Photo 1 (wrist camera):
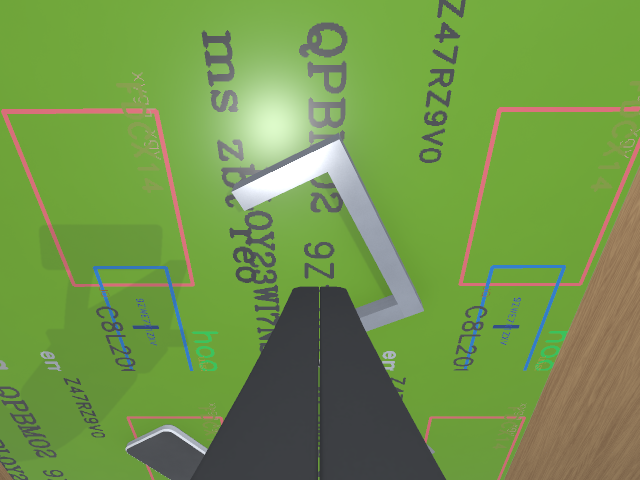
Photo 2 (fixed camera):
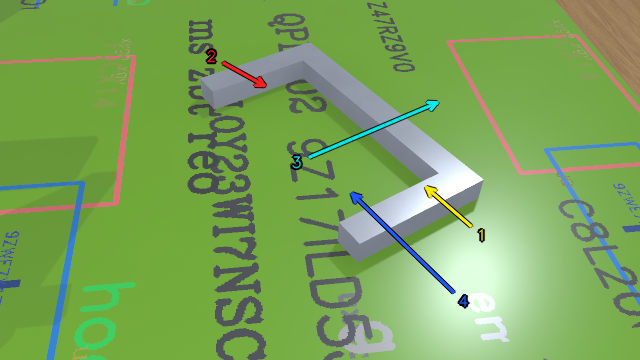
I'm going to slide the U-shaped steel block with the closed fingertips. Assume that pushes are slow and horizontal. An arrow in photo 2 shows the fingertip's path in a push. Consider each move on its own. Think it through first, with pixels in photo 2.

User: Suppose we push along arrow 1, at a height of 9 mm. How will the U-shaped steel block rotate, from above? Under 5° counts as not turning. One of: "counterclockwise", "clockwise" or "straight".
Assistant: Center of mass: [349, 125]
Path: [470, 225] to [426, 187]
Looking along the push, its line passes 1 mm right of the center of mass.
That leaves almost no lever to turn it.
Answer: straight

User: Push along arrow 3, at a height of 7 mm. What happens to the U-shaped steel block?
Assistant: Center of mass: [349, 125]
Path: [309, 156] to [436, 102]
Looking along the push, its line passes 11 mm right of the center of mass.
Pushing on the right turns it counterclockwise.
Answer: It slides, and turns counterclockwise by about 20° (seen from above).
